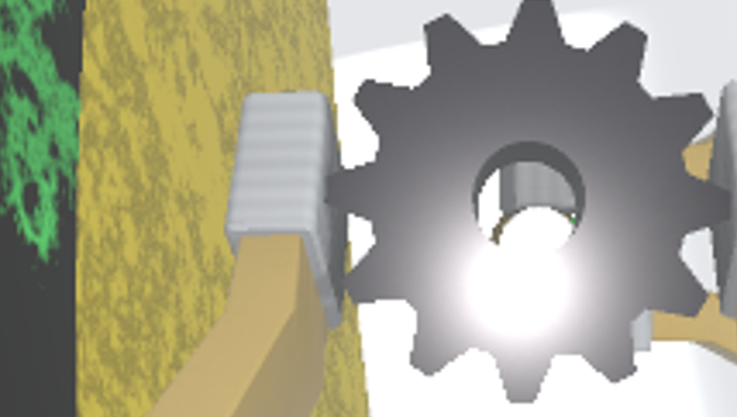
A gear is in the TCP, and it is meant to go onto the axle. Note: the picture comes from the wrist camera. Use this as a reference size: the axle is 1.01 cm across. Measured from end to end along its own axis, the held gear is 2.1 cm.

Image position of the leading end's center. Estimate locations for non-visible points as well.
[527, 210]

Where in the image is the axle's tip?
[539, 246]

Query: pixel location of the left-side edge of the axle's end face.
[499, 246]

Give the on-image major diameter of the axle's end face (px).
79

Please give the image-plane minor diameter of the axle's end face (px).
78

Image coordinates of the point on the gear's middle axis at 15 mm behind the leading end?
[528, 201]

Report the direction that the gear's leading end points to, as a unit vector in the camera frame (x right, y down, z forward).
[-0.05, 0.09, 0.99]

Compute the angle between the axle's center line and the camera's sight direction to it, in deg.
1

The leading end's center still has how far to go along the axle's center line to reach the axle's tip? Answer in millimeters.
Unclear from nearly end-on: probably 0 to 14 mm. A side view would help.

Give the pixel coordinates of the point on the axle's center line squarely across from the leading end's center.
[539, 245]

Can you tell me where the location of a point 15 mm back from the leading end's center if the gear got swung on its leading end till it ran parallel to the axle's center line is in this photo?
[527, 204]

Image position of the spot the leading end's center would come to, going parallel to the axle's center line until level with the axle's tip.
[527, 213]

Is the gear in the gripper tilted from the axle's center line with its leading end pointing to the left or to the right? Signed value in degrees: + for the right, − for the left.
-1

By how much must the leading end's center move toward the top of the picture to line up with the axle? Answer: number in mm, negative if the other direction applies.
-4

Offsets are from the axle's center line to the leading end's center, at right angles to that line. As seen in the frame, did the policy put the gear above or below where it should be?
Above
